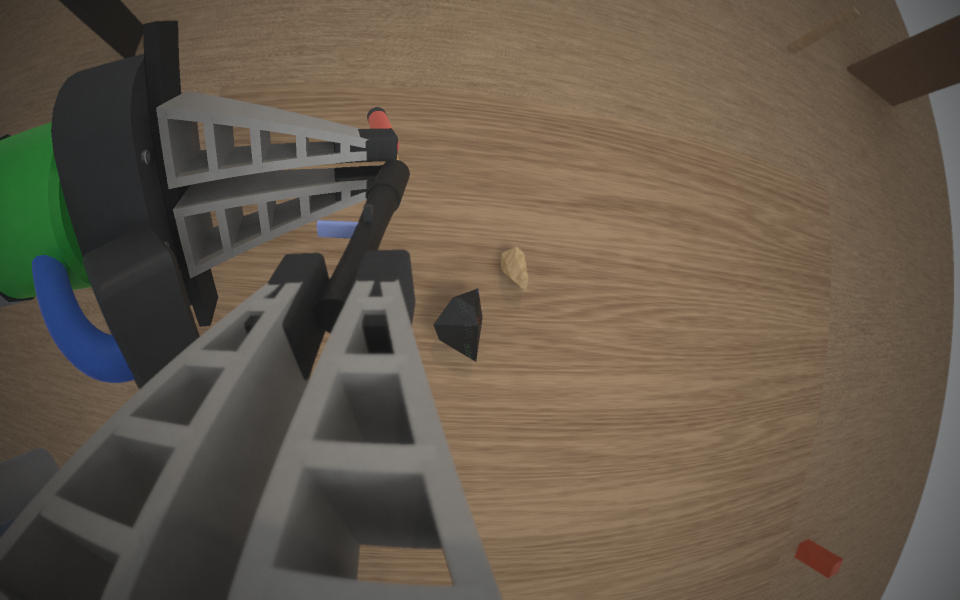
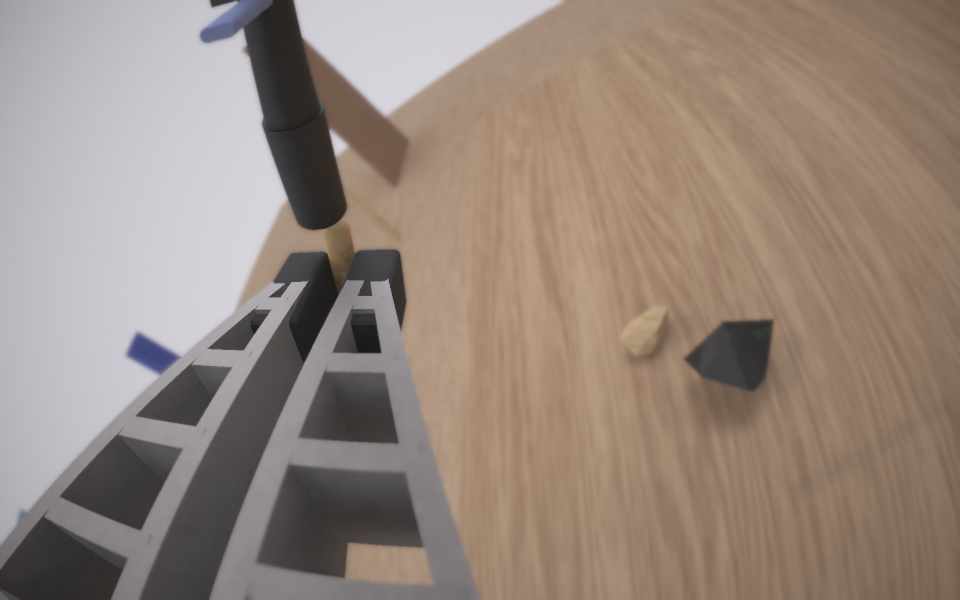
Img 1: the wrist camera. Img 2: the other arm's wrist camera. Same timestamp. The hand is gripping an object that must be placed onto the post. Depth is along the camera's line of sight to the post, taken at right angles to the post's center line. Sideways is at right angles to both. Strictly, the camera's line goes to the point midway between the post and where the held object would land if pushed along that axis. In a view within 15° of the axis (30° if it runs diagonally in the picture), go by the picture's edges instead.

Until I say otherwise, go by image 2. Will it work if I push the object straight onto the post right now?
No. Tilt the object's back end 4.0 degrees right and 15.3 degrees to the far side, pivoting on its leading end. Move the object 2.1 mm right. Then guide it straight on.
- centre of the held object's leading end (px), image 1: (395,173)
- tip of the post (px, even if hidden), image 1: (396,174)
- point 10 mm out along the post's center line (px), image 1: (400,184)
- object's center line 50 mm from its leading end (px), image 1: (362,247)
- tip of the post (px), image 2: (335,224)
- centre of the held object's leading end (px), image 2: (321,211)
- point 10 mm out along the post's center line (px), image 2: (325,178)
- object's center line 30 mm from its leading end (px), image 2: (280,68)
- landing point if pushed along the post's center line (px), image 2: (325,227)
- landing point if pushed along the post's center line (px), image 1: (393,170)
